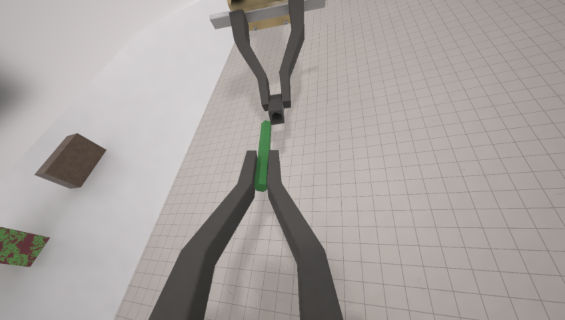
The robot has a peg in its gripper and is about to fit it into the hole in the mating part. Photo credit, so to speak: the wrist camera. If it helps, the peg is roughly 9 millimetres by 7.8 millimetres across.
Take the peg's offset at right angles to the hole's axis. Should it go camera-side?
Yes.

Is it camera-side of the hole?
No.

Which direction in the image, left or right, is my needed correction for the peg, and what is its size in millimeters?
Right, 8.2 mm

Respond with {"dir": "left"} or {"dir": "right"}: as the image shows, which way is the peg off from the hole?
{"dir": "left"}

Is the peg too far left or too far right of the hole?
left
